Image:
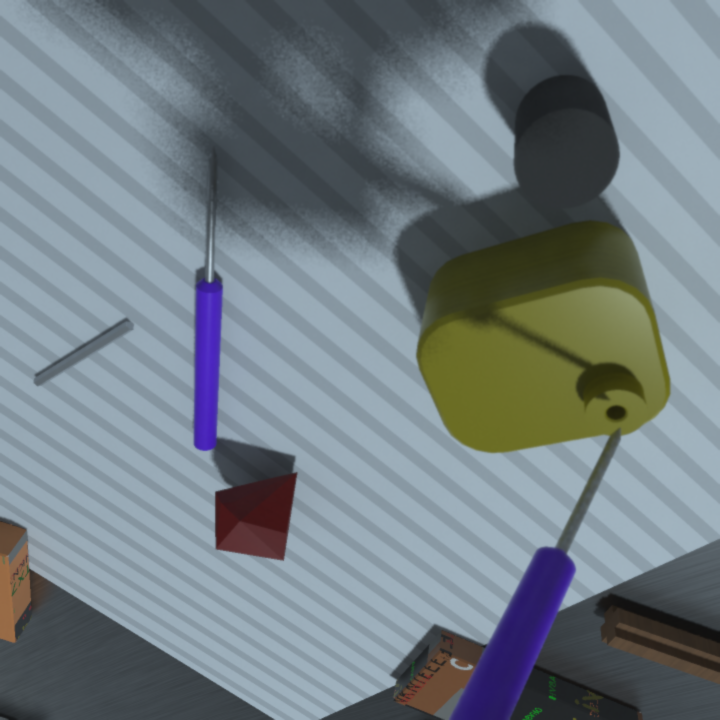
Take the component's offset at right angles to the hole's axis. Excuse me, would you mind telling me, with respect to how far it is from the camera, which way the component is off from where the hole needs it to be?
Too near the camera
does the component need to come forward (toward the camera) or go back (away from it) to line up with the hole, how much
back, 1.2 mm
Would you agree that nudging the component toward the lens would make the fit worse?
Yes
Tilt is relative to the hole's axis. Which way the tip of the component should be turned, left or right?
It should be turned to the left.
